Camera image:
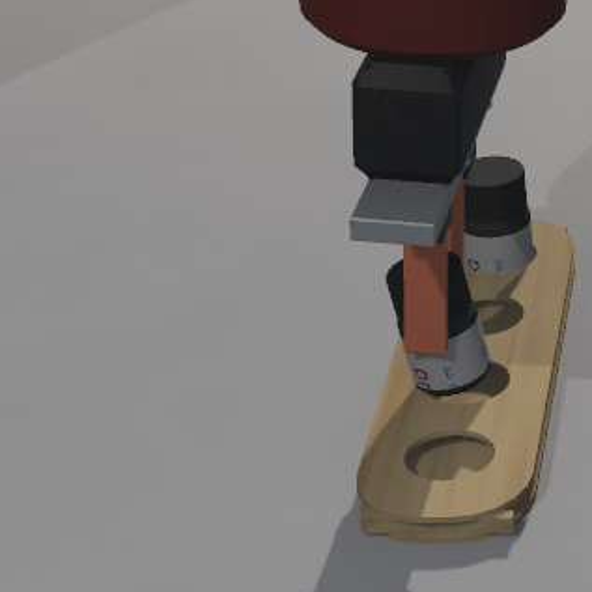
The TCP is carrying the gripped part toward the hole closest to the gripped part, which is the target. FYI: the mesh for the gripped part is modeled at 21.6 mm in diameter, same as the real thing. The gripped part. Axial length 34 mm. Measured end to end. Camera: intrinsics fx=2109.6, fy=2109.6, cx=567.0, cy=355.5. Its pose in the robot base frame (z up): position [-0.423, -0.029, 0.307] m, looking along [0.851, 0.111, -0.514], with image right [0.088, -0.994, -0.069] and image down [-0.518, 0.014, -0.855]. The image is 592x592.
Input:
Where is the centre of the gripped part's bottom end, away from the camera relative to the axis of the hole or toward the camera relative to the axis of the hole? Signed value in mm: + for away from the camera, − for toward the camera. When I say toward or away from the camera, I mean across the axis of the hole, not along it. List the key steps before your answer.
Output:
Bottom at (454, 377), hole at (467, 381)
Gap along the axis ≈ 2.3 mm
Pushed straight in, it lands at (455, 384)
Its miss has a component of 2.5 px toward the camera
Scale that way ≈ 1.92 px/mm
Offset = 2.5 / 1.92 = 1.3 mm
Final answer: -1.3
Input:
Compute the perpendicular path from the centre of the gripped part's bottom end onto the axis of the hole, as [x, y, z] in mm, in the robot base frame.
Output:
[1.9, -3.0, 0.0]
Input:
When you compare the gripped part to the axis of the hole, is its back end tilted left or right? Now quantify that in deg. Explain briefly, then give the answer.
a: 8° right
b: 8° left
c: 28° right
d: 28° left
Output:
Bottom at (454, 377)
10 mm back along its center line: (445, 346)
If it were straight, that would be at (451, 346)
The difference has a component of 5.4 px left
At about 3.73 px/mm, that's 5.4 / 3.73 = 1.4 mm
Its back end leans asin(1.4 / 10) = 8° that way, so its bottom points right
Final answer: b
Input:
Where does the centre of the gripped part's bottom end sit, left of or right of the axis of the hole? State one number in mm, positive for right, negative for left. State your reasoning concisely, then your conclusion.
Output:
Bottom at (454, 377), hole at (467, 381)
Gap along the axis ≈ 2.3 mm
Pushed straight in, it lands at (455, 384)
Its miss has a component of 12.2 px left
Scale that way ≈ 3.69 px/mm
Offset = 12.2 / 3.69 = 3.3 mm
Final answer: -3.3
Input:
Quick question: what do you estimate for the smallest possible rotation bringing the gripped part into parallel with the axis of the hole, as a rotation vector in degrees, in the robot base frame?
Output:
[8, 1, 0]
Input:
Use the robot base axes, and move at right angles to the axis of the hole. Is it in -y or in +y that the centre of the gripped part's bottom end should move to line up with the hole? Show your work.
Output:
Move right ≈ 3.3 mm, along [0.19, -0.98, 0.00]
Move away from the camera ≈ 1.3 mm, along [0.98, 0.19, 0.00]
y: 3.3 × -0.98 + 1.3 × 0.19 = -3.0 mm
Final answer: -y
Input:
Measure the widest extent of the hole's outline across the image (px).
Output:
86 px
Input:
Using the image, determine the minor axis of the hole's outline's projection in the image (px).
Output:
45 px
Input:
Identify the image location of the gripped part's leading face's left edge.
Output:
(423, 385)
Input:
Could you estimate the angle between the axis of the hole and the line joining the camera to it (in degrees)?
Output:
59°
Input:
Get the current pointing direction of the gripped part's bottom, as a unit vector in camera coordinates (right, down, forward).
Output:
[0.21, 0.83, 0.51]
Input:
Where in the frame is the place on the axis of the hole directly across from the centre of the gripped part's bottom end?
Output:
(466, 373)
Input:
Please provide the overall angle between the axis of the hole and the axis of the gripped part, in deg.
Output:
8°
